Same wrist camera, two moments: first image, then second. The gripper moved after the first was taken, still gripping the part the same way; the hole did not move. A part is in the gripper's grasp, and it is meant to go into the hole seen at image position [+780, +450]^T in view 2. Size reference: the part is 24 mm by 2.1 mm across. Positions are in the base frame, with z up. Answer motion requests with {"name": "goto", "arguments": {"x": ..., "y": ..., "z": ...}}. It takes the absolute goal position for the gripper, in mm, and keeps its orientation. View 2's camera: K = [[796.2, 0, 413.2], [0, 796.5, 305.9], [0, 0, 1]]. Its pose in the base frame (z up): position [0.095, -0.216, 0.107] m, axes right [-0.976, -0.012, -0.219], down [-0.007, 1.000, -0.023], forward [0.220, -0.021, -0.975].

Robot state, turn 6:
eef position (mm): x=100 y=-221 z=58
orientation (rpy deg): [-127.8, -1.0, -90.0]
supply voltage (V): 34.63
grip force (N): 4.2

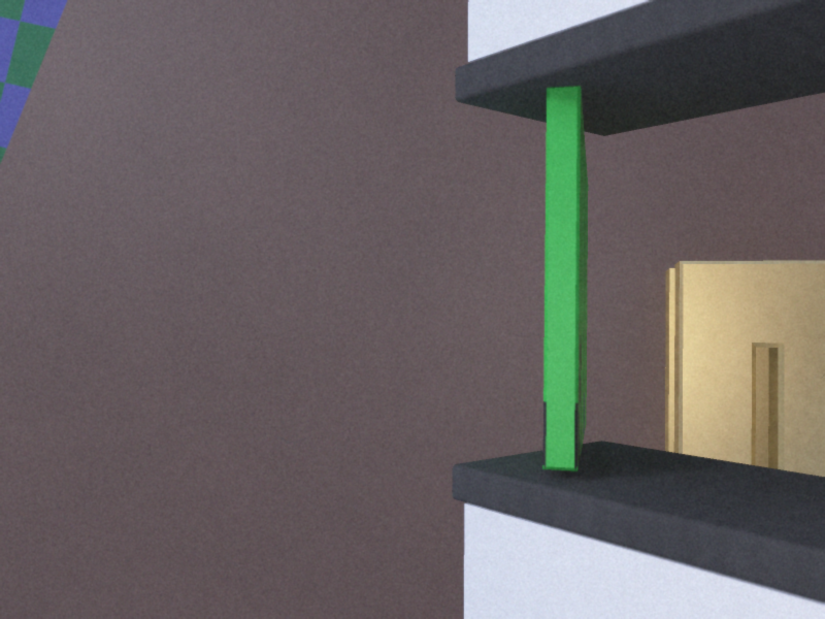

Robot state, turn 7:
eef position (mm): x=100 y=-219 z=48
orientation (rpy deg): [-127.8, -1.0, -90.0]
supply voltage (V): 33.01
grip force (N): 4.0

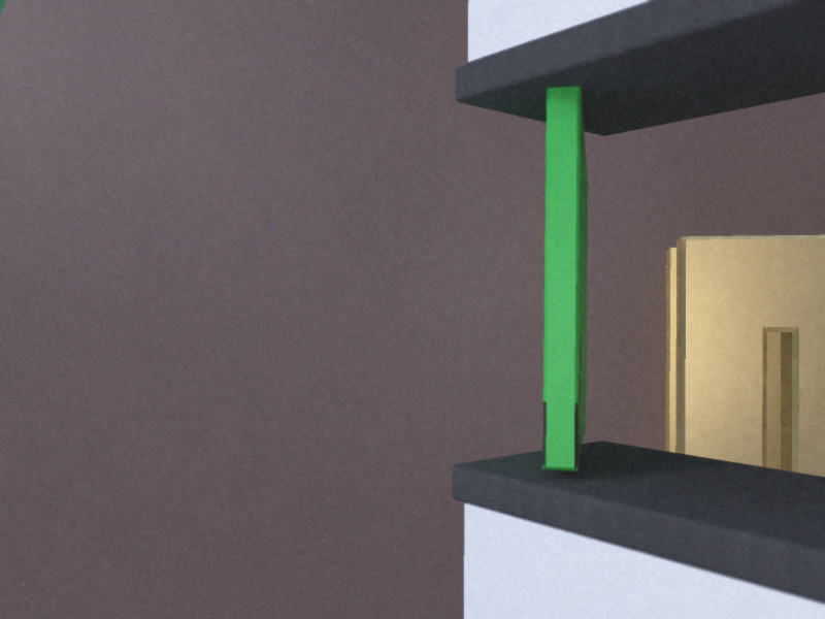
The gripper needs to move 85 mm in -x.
{"name": "goto", "arguments": {"x": 15, "y": -219, "z": 48}}

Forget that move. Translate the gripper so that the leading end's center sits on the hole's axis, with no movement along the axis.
{"name": "goto", "arguments": {"x": 79, "y": -204, "z": 48}}

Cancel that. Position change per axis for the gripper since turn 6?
x=0 y=2 z=-10
